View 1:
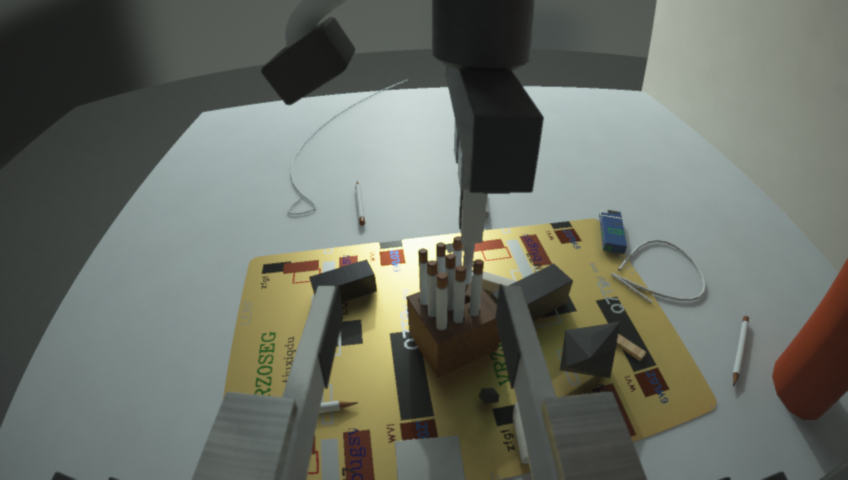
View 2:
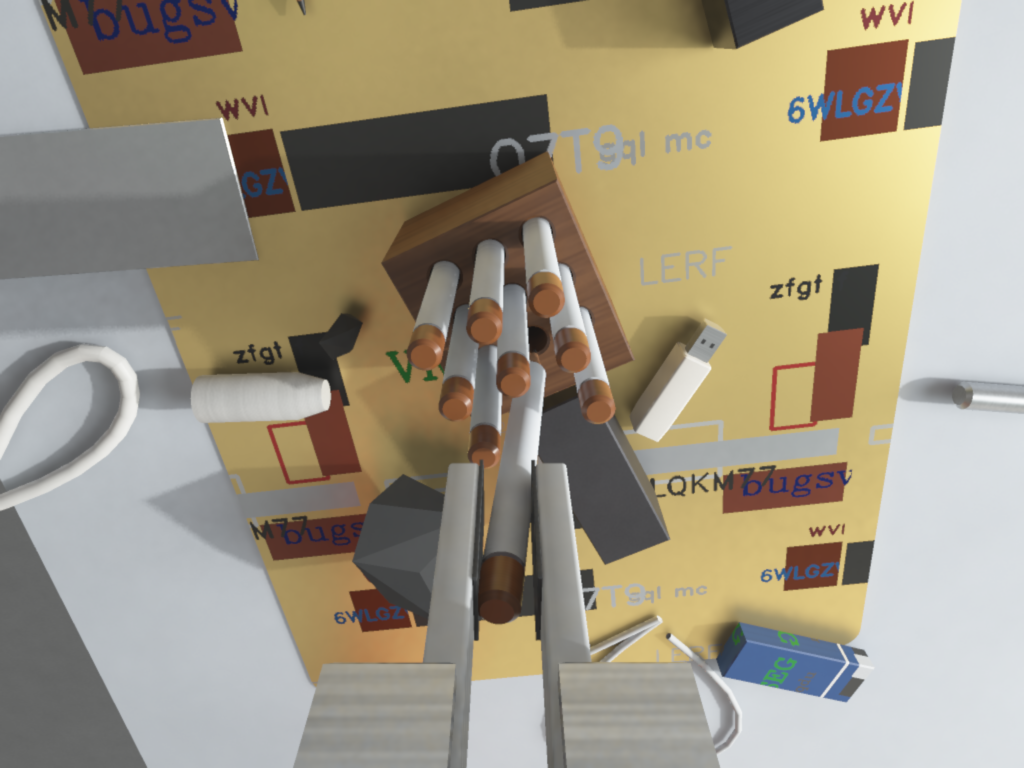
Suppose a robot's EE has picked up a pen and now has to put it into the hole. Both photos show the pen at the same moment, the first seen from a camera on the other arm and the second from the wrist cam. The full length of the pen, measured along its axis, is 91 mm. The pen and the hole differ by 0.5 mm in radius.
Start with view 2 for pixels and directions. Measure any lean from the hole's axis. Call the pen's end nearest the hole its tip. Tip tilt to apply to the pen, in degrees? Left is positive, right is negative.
+6°

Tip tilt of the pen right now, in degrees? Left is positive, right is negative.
-6°
